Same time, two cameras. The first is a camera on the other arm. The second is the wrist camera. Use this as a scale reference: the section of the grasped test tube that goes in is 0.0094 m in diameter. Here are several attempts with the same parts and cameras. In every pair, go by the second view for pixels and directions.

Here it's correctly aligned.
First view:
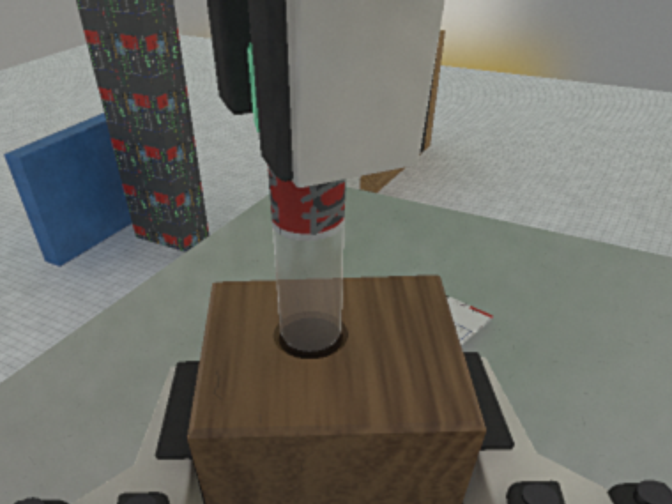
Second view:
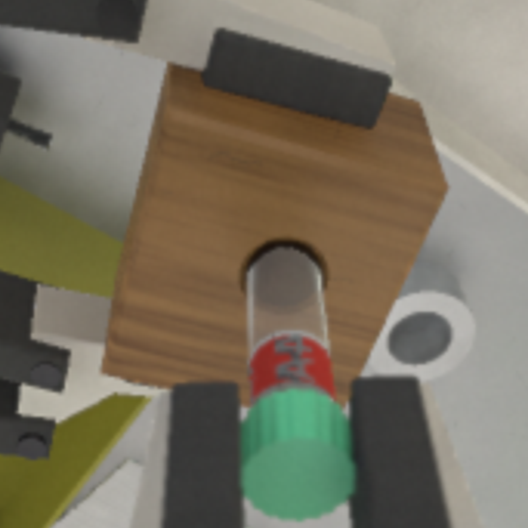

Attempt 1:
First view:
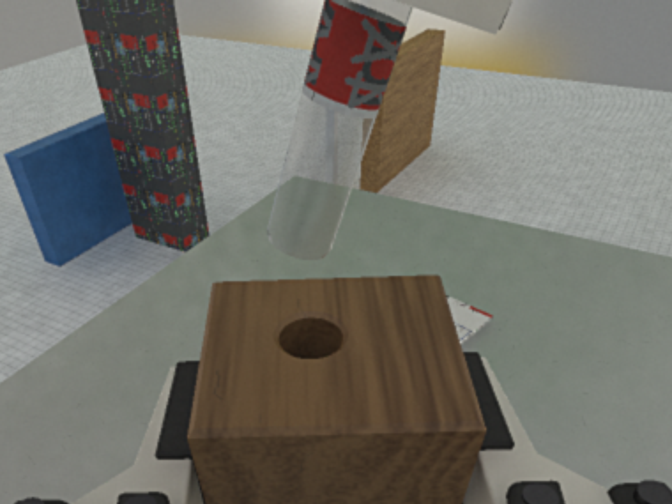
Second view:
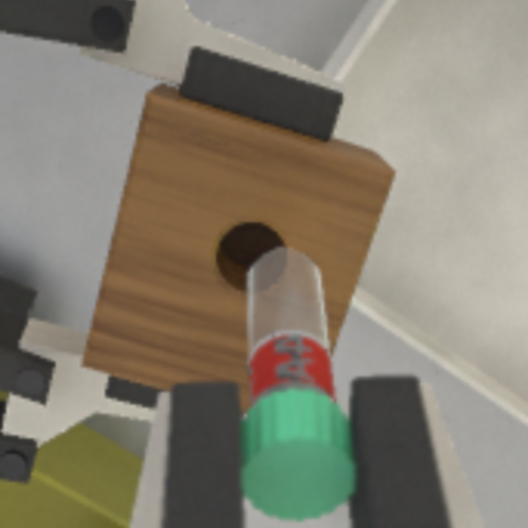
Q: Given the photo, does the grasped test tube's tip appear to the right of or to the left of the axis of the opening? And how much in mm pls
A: Right, 4 mm
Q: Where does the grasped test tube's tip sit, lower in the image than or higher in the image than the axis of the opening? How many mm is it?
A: 0 mm
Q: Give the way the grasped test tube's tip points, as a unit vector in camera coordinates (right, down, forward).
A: [-0.01, -0.69, 0.73]

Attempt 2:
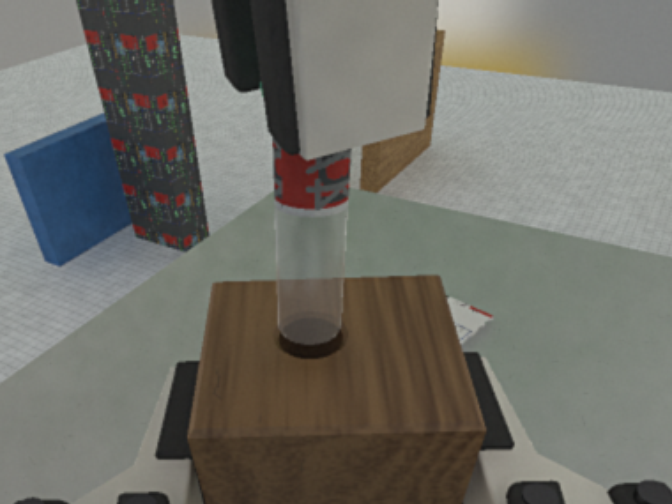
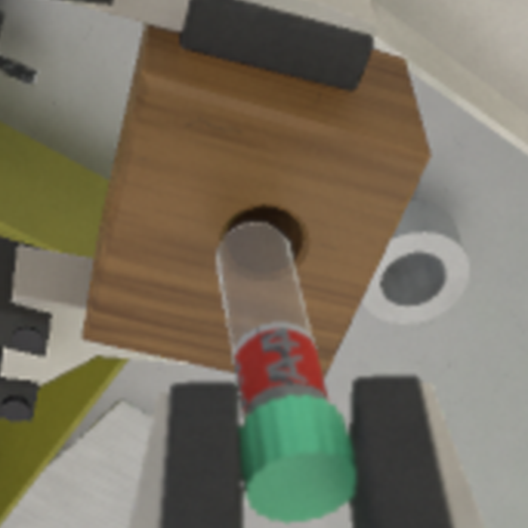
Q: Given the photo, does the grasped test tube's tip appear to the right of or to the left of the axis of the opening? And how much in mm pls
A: Left, 2 mm
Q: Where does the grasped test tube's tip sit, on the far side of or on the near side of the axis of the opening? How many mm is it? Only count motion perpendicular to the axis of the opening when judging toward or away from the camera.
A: Near side, 1 mm
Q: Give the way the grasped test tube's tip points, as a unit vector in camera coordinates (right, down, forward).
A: [-0.13, -0.78, 0.61]
